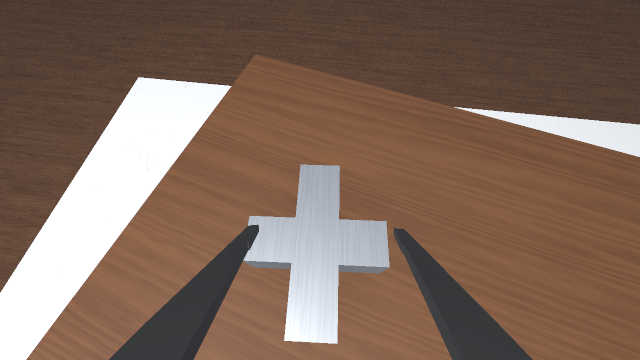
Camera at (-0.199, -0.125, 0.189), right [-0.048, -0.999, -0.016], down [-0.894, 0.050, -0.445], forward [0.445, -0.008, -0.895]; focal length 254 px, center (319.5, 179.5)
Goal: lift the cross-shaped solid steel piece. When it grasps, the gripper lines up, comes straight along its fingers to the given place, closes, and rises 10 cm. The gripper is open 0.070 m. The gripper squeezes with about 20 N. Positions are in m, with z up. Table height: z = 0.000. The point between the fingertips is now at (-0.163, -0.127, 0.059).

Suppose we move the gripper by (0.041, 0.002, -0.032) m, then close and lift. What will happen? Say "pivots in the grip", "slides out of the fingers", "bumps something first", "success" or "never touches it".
pivots in the grip
